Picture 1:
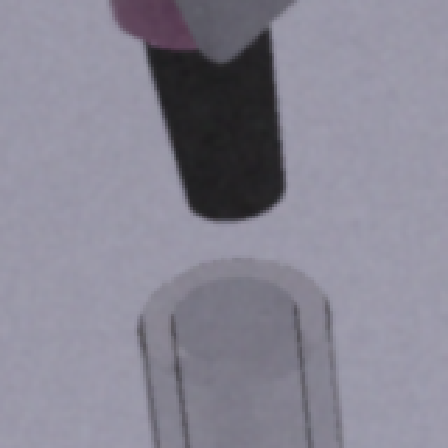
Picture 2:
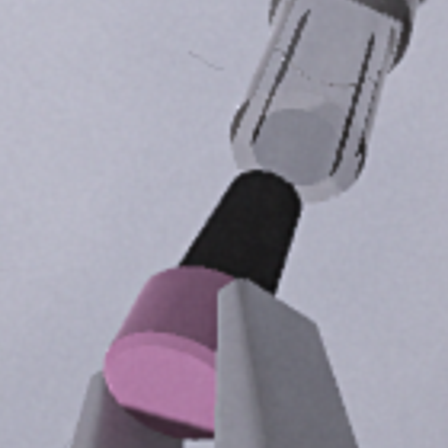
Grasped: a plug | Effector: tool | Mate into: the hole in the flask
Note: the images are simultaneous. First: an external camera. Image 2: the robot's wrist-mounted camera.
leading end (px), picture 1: [236, 192]
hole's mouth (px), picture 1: [234, 319]
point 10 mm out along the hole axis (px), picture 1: [224, 238]
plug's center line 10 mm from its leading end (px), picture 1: [219, 103]
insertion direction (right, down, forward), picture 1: [0.07, 0.81, 0.58]
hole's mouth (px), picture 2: [296, 148]
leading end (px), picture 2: [264, 200]
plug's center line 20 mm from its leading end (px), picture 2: [212, 311]
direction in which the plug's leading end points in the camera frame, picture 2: [0.34, -0.44, 0.83]
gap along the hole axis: 14.4 mm
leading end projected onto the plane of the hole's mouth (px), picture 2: [287, 138]
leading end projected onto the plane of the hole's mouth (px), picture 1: [249, 310]
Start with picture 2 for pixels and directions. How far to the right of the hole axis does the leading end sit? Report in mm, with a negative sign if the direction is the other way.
-1.5
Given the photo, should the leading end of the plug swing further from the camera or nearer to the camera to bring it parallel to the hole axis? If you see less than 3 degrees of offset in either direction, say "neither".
further
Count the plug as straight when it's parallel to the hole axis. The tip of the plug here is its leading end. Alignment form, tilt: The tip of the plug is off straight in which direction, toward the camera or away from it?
The tip is off straight by 5° toward the camera.
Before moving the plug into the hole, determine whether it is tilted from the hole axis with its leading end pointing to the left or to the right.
right
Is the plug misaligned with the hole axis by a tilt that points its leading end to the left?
no
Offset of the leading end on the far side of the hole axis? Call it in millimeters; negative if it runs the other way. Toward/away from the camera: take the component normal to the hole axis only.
-1.0
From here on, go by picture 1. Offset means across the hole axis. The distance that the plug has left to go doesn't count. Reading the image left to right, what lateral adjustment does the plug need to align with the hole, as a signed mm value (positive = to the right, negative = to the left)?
-1.5 mm
